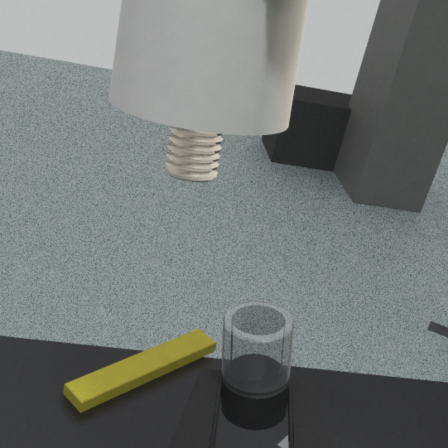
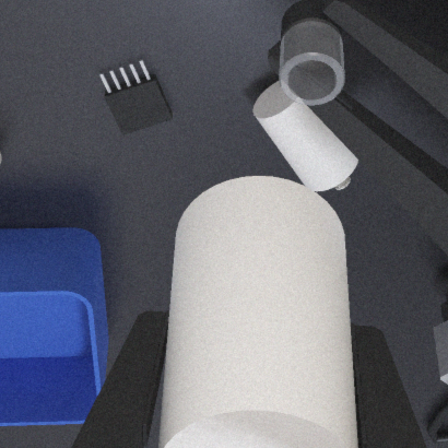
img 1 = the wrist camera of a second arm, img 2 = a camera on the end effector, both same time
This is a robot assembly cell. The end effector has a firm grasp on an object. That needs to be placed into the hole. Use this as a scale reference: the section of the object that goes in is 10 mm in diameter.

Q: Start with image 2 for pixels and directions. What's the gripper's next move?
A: Tilt the object's tail end 2° left and 9° to the far side, pivoting on its tip. Shift the object 10 mm right and 10 mm to the near side. Then guide it straight in.
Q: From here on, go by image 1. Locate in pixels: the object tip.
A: (190, 174)
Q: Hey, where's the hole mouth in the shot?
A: (258, 319)
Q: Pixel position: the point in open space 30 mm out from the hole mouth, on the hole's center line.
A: (265, 180)
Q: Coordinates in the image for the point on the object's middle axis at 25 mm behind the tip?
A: (210, 32)
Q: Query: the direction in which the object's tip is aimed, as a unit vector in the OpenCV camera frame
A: [-0.15, 0.91, 0.38]
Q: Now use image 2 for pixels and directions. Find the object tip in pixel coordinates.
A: (260, 207)
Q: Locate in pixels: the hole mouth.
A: (311, 80)
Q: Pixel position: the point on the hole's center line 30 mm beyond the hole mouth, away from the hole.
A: (312, 173)
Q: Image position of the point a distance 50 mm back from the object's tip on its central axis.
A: (258, 410)
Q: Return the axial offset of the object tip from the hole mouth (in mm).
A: 30 mm
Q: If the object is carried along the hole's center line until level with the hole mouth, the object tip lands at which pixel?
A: (265, 113)
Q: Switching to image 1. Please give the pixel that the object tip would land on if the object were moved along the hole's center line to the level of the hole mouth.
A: (190, 312)
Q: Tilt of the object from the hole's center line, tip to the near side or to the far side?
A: Near side
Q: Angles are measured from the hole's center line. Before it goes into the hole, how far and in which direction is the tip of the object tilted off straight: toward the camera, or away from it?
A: 4° toward the camera
